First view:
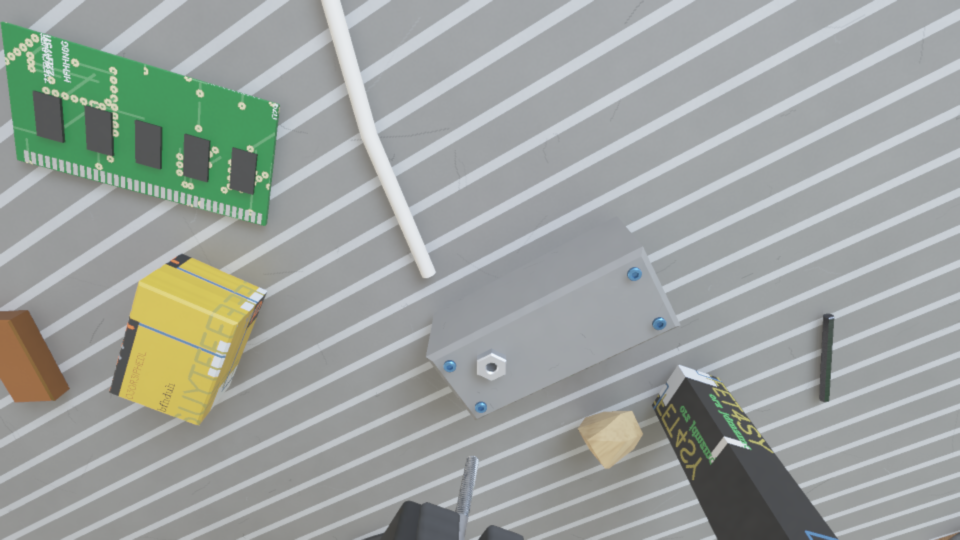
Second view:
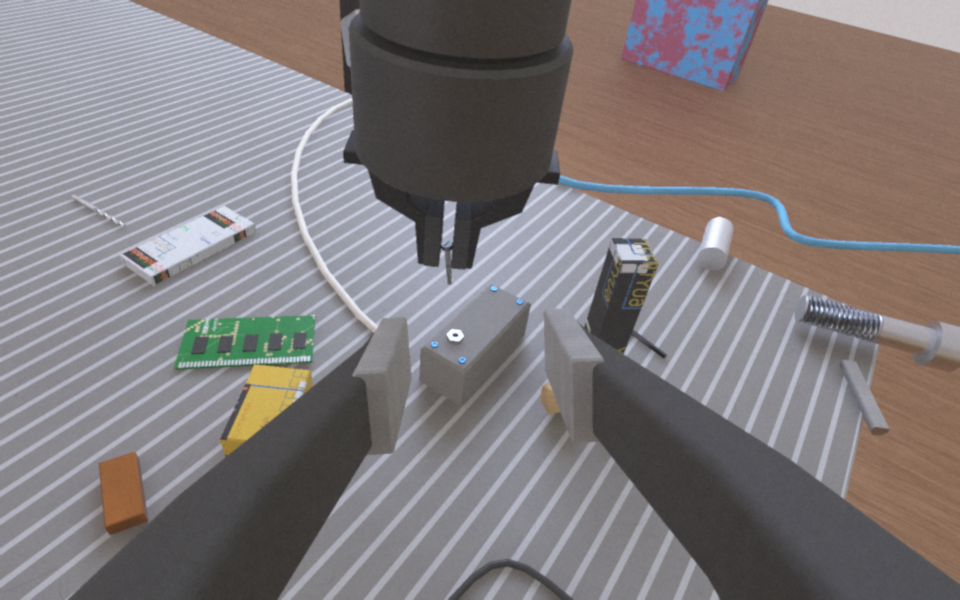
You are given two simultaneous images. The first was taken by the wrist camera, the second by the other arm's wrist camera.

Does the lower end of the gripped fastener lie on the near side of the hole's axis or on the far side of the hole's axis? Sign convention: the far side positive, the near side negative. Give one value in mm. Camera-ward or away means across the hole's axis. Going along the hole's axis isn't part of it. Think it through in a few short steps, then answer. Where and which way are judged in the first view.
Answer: The first view: tip at (472, 460), hole at (491, 368)
The second view: tip at (449, 283), hole at (455, 335)
Let g be the gap along the axis, d the offset away from the first view's camera, and s the offset to the right in the first view
s ≈ -5.1 mm
In the first view it looks 20.4 mm out along the axis: 0.59 g + 0.81 d + 0.02 s = 20.4
In the second view it looks 26.3 mm out along the axis: 0.7 g - 0.63 d + 0.34 s = 26.3
Solving: g = 38.0 mm, d = -2.3 mm
Final answer: -2.3
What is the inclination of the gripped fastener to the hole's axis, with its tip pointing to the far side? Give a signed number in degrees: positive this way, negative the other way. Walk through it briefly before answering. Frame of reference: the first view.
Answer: Tip at (472, 460)
10 mm back along its center line: (465, 498)
If it were straight, that would be at (471, 497)
The difference has a component of 1.1 px to the far side
At about 3.38 px/mm, that's 1.1 / 3.38 = 0.3 mm
Its back end leans asin(0.3 / 10) = 2° that way, so its tip points to the near side
Final answer: -2
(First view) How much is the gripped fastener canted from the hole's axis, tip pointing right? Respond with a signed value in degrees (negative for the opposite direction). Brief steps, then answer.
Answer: Tip at (472, 460)
10 mm back along its center line: (465, 498)
If it were straight, that would be at (471, 497)
The difference has a component of 6.9 px left
At about 4.79 px/mm, that's 6.9 / 4.79 = 1.4 mm
Its back end leans asin(1.4 / 10) = 8° that way, so its tip points right
Final answer: 8
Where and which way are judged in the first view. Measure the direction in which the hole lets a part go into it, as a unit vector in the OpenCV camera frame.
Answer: [-0.01, -0.42, 0.91]
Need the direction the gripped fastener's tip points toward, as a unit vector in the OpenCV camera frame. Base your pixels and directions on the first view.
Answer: [0.14, -0.45, 0.88]
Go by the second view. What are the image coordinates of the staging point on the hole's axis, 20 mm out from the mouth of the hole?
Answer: (458, 308)
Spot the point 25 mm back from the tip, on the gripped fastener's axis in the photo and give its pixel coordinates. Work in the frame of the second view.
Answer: (446, 247)
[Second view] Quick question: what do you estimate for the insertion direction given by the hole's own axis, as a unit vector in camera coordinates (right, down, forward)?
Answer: [-0.10, 0.74, 0.67]
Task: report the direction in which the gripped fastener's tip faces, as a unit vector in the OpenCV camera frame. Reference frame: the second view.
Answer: [0.02, 0.68, 0.73]
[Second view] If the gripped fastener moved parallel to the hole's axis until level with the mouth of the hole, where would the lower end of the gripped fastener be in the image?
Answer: (445, 334)
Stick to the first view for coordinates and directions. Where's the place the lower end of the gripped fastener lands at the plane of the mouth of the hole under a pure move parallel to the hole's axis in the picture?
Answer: (474, 362)
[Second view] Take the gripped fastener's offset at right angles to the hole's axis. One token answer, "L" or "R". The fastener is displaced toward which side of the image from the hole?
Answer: L
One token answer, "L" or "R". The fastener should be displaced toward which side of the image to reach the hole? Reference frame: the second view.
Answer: R
